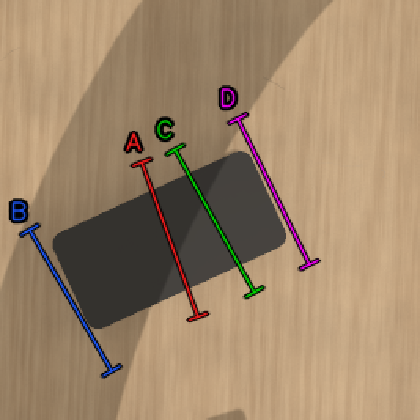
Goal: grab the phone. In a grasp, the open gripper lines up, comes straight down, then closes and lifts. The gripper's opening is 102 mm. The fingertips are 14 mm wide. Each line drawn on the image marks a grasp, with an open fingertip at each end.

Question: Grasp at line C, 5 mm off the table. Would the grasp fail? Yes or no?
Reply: No
